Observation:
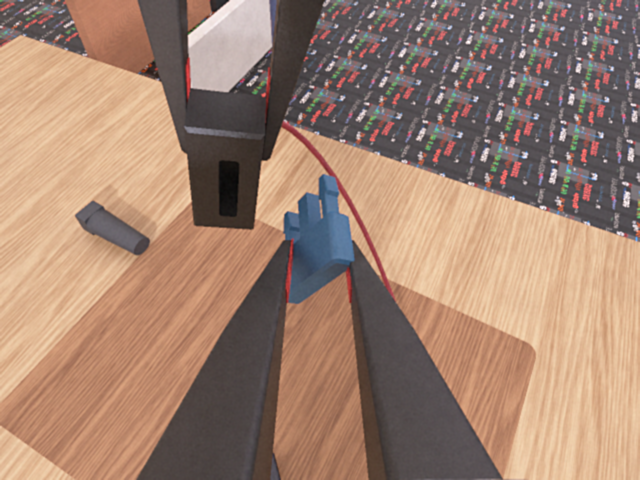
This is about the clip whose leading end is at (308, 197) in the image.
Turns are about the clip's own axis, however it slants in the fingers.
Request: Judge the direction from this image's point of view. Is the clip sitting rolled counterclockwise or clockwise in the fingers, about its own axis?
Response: clockwise

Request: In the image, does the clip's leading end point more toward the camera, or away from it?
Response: away

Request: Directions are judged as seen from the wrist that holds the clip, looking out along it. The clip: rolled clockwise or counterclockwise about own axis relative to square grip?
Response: clockwise
